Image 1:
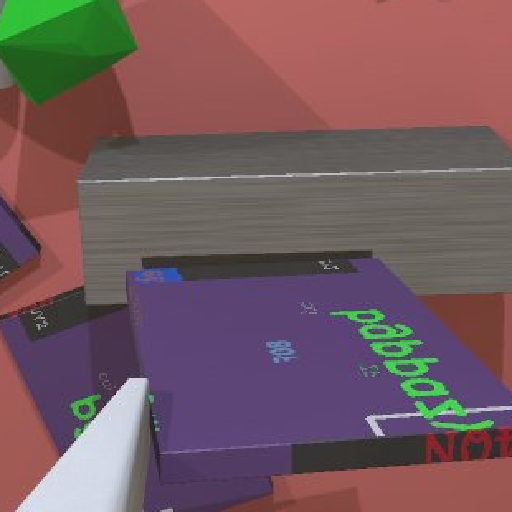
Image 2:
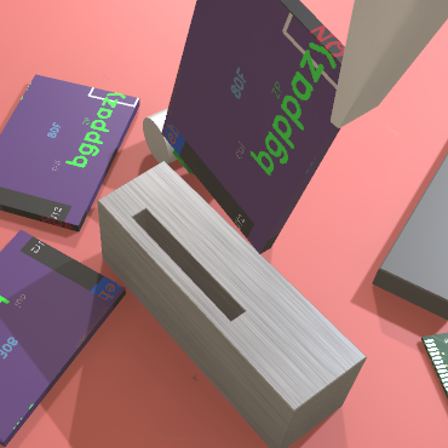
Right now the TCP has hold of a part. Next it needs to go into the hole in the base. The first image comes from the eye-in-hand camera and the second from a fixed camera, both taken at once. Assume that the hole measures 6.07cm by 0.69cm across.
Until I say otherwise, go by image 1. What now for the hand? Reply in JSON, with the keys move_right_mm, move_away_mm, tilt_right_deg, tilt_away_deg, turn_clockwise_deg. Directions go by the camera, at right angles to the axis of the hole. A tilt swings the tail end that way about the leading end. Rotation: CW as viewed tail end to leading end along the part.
{"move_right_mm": 0.9, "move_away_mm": 12.1, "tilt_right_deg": -9, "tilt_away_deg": 4, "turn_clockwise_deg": -2}
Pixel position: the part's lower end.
(253, 274)
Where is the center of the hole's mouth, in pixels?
(257, 266)
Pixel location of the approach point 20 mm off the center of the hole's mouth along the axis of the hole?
(259, 298)
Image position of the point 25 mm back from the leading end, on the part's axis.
(275, 311)
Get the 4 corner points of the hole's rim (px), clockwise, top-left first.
(141, 257), (372, 251), (372, 275), (143, 282)
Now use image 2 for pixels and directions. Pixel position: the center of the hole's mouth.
(186, 261)
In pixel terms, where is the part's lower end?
(214, 189)
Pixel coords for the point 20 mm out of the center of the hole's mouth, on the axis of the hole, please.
(188, 231)
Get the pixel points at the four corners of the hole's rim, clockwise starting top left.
(132, 216), (145, 208), (245, 311), (231, 320)
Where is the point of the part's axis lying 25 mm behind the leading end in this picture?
(231, 146)
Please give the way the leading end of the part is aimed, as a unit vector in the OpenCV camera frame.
[-0.09, 0.45, 0.89]
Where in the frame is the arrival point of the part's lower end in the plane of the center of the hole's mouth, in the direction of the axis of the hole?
(208, 244)
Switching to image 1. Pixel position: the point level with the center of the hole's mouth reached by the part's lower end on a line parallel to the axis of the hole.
(251, 223)
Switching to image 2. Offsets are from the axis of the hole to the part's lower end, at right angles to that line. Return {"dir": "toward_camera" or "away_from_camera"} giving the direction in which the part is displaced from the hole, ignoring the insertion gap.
{"dir": "away_from_camera"}
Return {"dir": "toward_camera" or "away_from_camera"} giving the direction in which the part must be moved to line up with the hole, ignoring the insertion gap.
{"dir": "toward_camera"}
